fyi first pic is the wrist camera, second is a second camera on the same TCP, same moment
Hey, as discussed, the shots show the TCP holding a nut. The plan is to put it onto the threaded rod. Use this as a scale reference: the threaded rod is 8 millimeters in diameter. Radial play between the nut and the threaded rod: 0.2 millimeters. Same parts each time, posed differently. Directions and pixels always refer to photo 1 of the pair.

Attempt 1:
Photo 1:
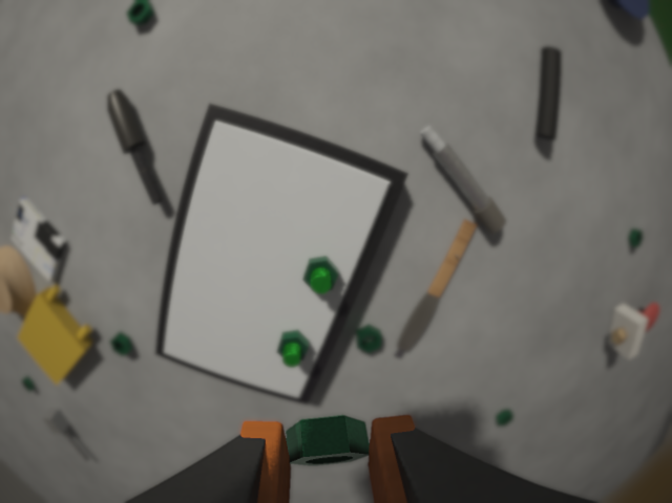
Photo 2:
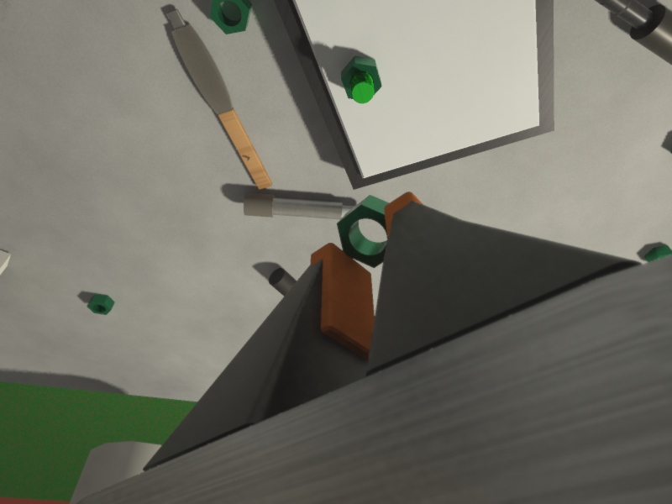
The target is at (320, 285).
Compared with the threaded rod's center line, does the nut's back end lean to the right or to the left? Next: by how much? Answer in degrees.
4° right

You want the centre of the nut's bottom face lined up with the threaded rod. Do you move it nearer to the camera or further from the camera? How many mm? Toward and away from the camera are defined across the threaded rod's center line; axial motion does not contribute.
0.0 mm
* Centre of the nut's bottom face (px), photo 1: (325, 425)

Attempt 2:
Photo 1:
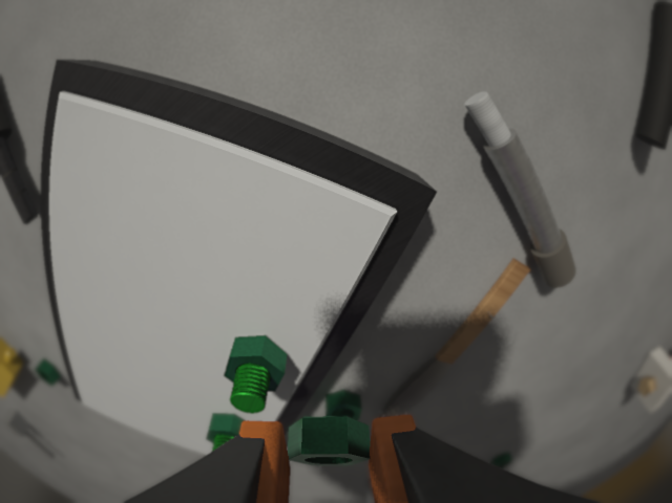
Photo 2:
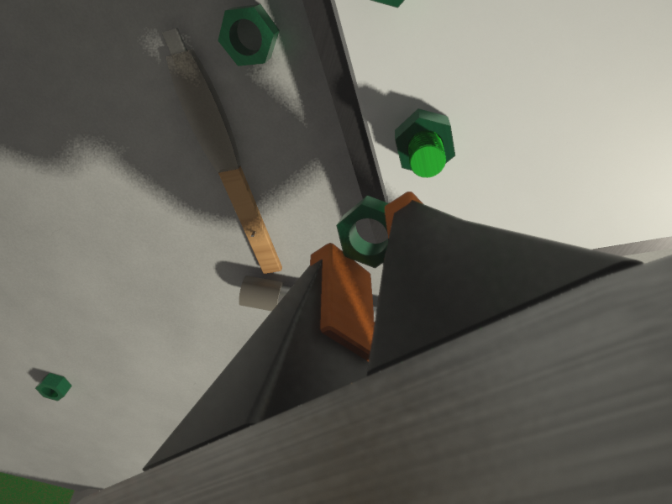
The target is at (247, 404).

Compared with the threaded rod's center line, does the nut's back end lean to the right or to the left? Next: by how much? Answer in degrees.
1° right

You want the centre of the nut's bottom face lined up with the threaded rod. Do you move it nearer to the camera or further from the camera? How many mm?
5.5 mm further
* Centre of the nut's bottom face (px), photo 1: (328, 425)

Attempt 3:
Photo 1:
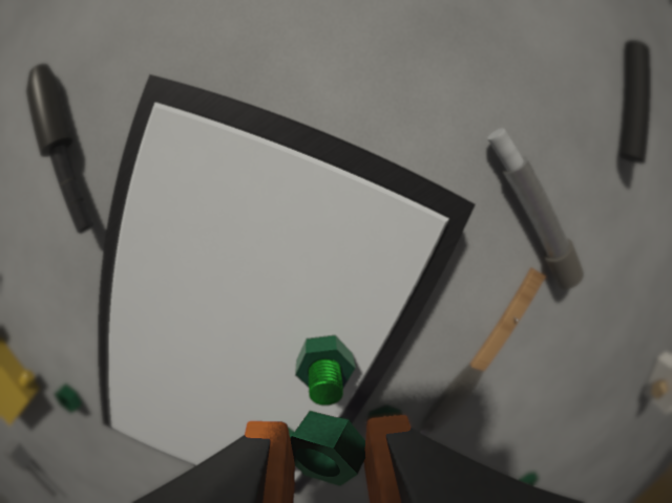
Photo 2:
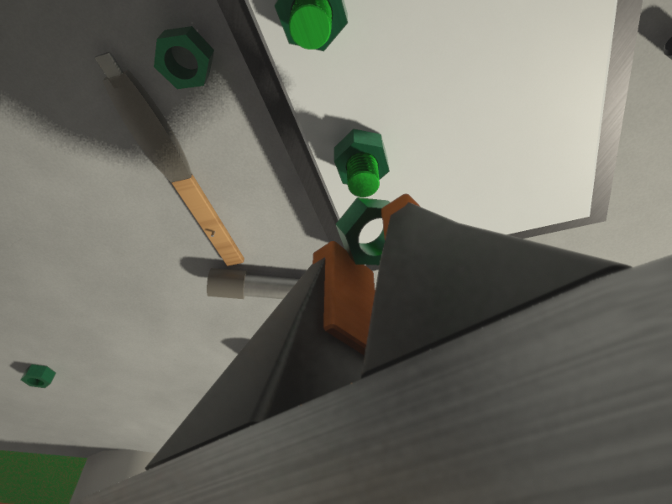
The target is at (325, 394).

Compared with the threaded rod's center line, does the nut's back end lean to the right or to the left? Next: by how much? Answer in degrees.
26° left

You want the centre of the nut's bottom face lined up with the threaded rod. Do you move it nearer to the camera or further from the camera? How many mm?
1.1 mm further
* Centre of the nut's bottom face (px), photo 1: (332, 436)

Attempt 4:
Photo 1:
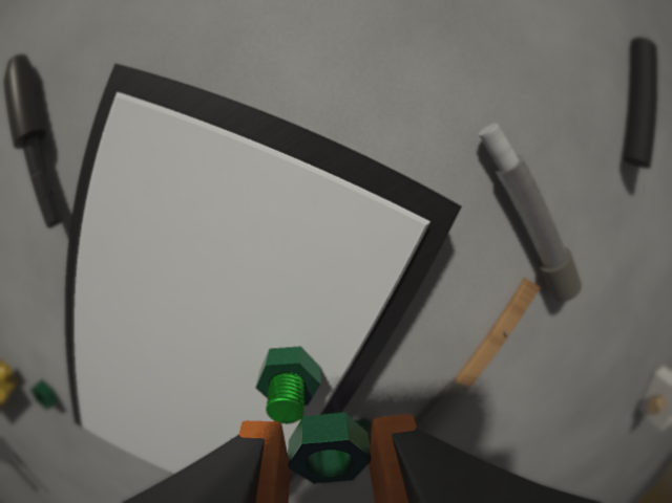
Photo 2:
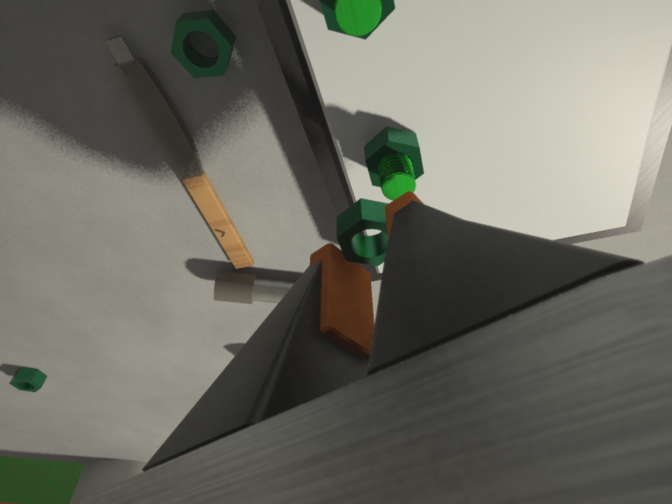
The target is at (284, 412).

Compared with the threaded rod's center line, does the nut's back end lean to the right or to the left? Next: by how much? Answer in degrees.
0°

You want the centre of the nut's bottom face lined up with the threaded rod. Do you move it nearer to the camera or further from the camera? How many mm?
0.1 mm nearer
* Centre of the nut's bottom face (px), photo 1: (327, 436)
